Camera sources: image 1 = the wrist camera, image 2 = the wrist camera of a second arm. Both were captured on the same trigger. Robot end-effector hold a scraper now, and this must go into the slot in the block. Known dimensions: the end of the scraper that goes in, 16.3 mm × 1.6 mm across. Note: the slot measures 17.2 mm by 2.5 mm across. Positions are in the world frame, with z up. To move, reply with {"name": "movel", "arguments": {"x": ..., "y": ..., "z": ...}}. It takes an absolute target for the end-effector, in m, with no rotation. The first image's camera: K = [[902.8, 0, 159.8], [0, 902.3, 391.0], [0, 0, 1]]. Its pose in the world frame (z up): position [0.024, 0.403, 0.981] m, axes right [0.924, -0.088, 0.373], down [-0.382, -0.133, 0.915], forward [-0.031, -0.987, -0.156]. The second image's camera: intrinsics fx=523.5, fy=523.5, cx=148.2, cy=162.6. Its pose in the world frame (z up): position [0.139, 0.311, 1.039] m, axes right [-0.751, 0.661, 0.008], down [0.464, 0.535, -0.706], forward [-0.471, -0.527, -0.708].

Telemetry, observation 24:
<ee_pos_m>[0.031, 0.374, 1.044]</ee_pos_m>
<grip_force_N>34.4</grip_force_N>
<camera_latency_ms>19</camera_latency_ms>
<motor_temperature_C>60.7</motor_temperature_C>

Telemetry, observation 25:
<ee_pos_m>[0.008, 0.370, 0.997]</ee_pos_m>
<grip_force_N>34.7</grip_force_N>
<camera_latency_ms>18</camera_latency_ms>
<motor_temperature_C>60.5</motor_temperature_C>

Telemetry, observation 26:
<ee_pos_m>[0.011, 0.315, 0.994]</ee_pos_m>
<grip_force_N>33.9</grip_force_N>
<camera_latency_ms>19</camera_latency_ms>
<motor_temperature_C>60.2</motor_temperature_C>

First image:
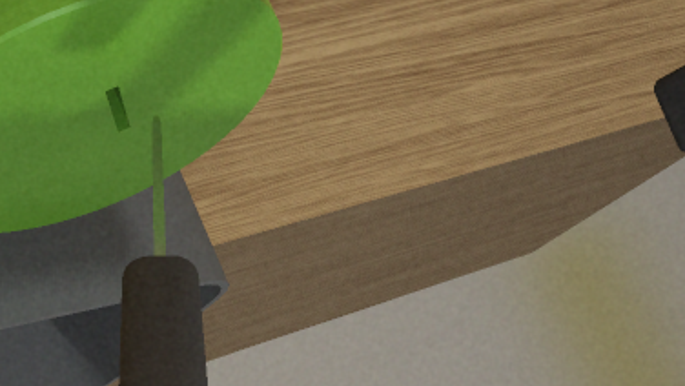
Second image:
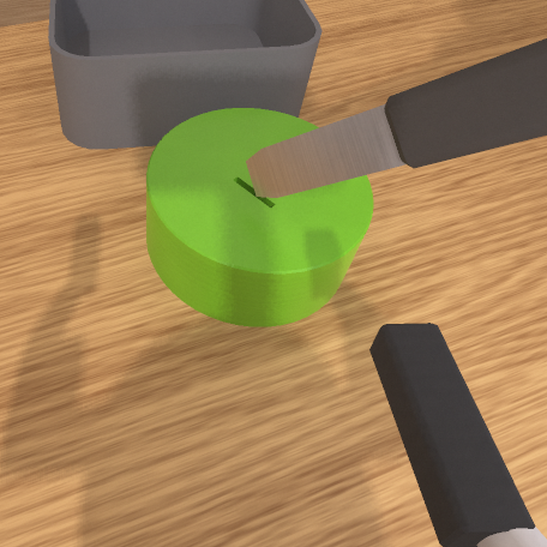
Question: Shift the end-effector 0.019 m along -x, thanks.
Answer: {"name": "movel", "arguments": {"x": -0.008, "y": 0.315, "z": 0.994}}

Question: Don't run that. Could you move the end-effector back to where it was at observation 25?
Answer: {"name": "movel", "arguments": {"x": 0.008, "y": 0.370, "z": 0.997}}

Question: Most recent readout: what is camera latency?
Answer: 19 ms
